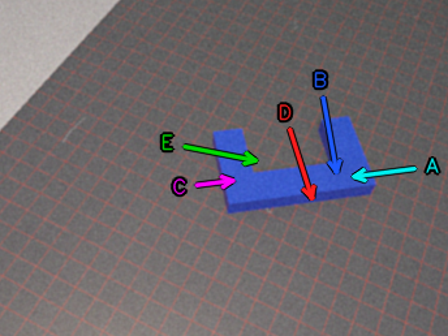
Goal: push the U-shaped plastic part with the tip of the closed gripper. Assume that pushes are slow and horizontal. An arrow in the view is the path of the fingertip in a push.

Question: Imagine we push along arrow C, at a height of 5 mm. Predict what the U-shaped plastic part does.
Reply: It slides along with almost no turn.
